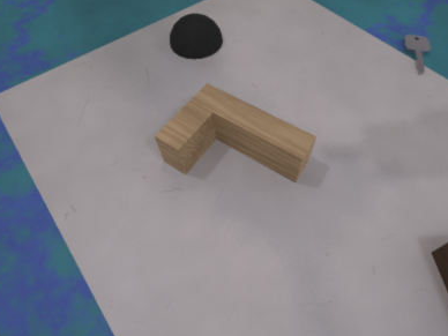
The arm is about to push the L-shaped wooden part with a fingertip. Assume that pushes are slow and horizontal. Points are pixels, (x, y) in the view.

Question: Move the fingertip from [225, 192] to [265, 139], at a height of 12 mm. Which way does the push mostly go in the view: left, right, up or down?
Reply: up

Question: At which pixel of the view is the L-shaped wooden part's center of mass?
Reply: [231, 133]

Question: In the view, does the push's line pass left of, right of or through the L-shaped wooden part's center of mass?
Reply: Right of it

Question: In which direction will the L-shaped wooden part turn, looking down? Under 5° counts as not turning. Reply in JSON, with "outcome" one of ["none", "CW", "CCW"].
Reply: {"outcome": "CCW"}
